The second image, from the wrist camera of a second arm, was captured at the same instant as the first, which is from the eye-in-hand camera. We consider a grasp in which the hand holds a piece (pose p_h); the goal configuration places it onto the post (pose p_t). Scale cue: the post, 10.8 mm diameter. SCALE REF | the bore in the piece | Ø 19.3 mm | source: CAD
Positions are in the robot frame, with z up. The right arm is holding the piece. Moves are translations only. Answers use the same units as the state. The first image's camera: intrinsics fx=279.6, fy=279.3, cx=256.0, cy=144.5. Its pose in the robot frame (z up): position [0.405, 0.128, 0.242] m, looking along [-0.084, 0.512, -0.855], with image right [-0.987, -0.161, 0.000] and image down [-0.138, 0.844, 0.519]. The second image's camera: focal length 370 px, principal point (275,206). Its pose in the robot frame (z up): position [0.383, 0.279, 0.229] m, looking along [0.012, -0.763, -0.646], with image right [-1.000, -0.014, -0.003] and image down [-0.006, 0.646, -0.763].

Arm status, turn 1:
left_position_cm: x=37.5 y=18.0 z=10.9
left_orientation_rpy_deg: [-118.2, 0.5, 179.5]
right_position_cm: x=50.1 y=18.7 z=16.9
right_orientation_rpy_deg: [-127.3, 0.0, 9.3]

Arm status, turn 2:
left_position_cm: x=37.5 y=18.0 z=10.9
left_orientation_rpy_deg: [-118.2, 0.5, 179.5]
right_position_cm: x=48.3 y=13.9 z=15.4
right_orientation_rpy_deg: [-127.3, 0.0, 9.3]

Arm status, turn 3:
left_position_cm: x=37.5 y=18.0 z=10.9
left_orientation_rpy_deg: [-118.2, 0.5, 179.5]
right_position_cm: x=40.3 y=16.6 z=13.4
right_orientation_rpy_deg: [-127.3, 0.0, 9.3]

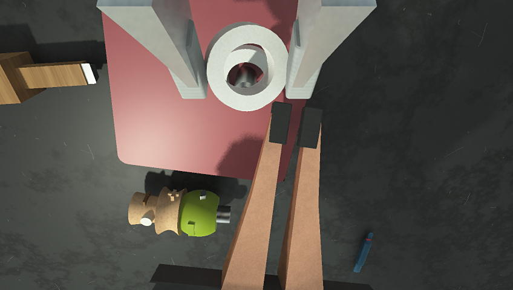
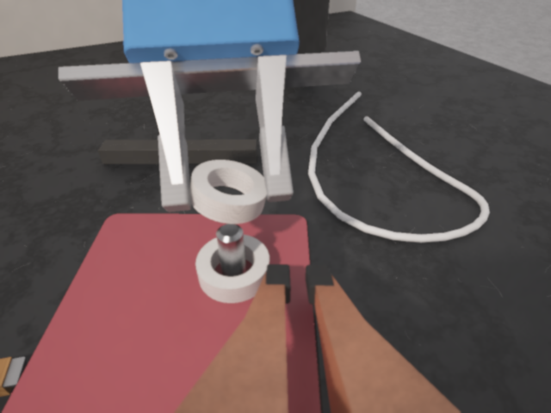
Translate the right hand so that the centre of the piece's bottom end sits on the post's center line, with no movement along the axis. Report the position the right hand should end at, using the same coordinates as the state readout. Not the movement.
x=40.1 y=18.0 z=13.4

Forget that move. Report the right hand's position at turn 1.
x=50.1 y=18.7 z=16.9

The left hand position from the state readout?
x=37.5 y=18.0 z=10.9
